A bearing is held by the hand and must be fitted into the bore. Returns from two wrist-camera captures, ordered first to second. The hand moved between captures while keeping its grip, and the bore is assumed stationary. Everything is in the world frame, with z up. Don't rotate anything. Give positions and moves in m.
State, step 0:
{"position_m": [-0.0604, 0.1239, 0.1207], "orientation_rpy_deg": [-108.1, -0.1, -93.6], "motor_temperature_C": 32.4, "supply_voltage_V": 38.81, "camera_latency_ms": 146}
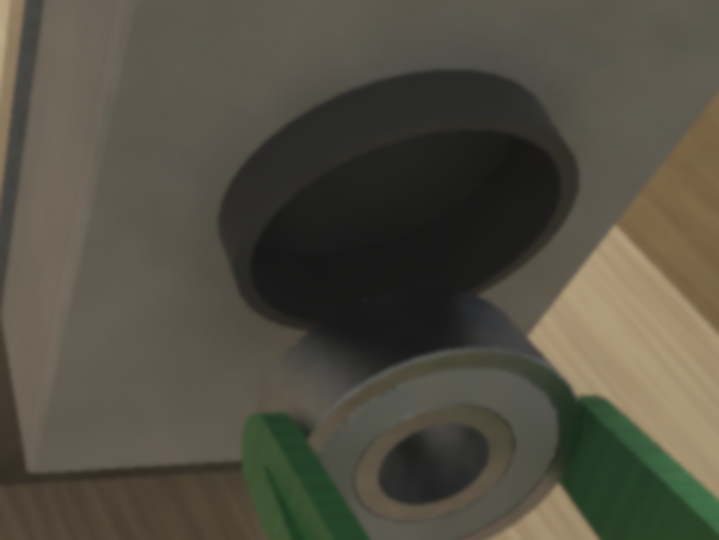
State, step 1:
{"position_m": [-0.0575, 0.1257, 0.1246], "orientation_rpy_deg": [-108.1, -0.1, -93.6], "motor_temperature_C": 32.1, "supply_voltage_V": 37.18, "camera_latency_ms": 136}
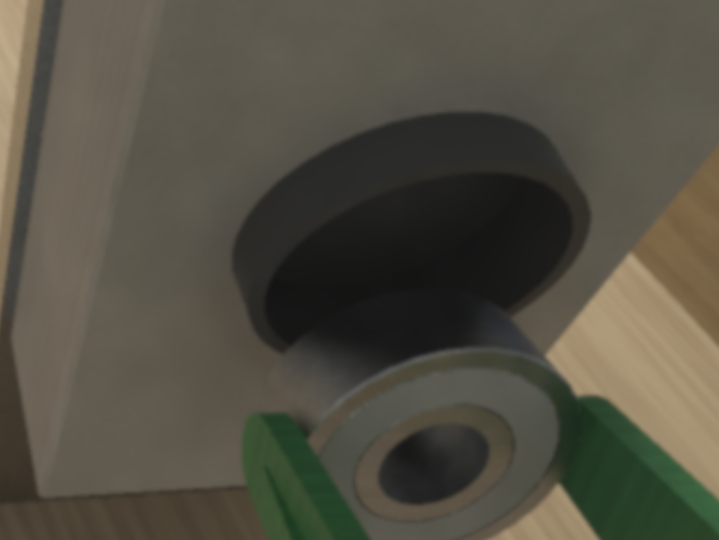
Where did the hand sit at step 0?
[-0.0604, 0.1239, 0.1207]

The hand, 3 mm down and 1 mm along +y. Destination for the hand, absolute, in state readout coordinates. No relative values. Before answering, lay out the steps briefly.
Now at [-0.0575, 0.1257, 0.1246]
Move by [0.0000, 0.0010, -0.0030]
x: -0.0575 + 0.0000 = -0.0575
y: 0.1257 + 0.0010 = 0.1267
z: 0.1246 - 0.0030 = 0.1216
Answer: [-0.0575, 0.1267, 0.1216]
